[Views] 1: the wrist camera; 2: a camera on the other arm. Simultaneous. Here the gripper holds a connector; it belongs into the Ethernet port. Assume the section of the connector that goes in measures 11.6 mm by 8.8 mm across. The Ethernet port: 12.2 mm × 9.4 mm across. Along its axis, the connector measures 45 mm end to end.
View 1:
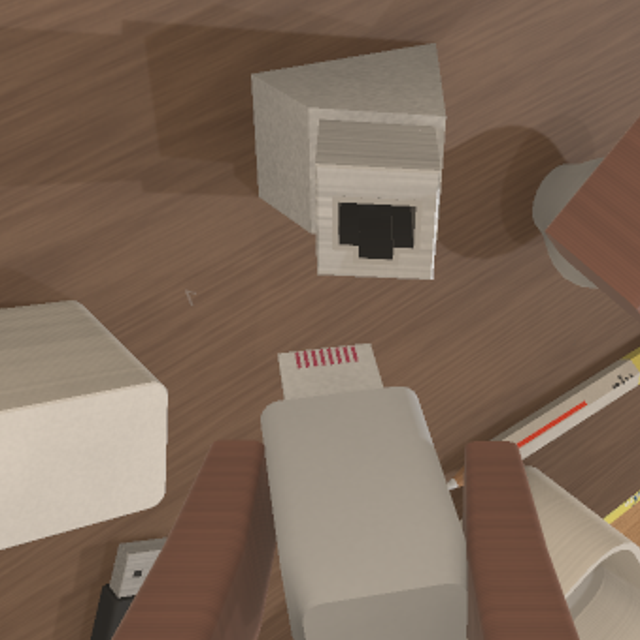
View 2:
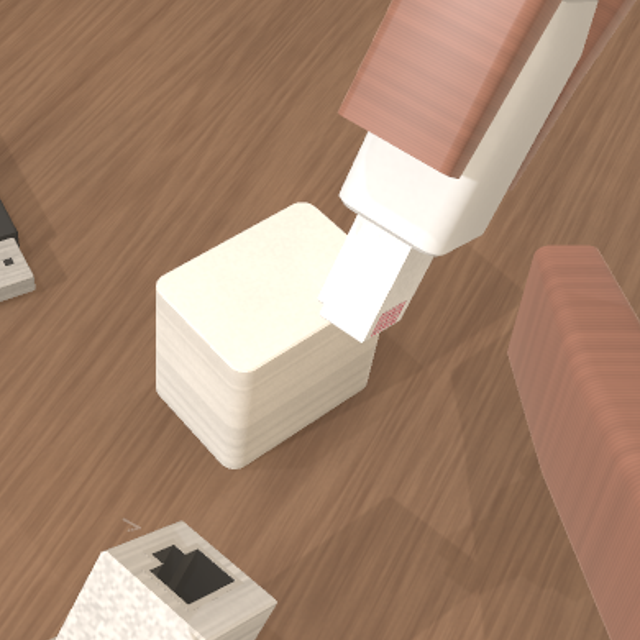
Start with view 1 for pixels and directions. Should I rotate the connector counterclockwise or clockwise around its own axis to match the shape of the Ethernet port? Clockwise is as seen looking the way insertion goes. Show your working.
Across its tip, its midline runs from (280, 374) to (371, 363)
Matched to the Ethernet port, that would run from (280, 371) to (371, 366)
So it's rolled about 4° counterclockwise
Answer: Clockwise

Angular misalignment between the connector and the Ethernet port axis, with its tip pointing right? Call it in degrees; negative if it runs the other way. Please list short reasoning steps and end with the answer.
Tip at (326, 369)
30 mm back along its center line: (362, 527)
If it were straight, that would be at (317, 530)
The difference has a component of 45.6 px right
At about 9.56 px/mm, that's 45.6 / 9.56 = 4.8 mm
Its rear end leans asin(4.8 / 30) = 9° that way, so its tip points left
Answer: -9

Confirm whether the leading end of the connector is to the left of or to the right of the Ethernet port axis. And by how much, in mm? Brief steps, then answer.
Tip at (326, 369), Ethernet port at (376, 225)
Gap along the axis ≈ 41.1 mm
Pushed straight in, it lands at (334, 223)
Its miss has a component of 42.3 px left
Scale that way ≈ 6.32 px/mm
Offset = 42.3 / 6.32 = 6.7 mm
Answer: Left, 6.7 mm
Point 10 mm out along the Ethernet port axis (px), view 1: (377, 255)
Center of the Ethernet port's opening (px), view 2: (193, 575)
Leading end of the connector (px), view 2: (359, 318)
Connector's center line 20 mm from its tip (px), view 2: (429, 181)
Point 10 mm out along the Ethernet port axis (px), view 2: (225, 518)
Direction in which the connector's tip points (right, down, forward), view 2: [-0.35, 0.80, 0.49]
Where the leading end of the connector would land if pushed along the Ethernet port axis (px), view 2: (218, 563)
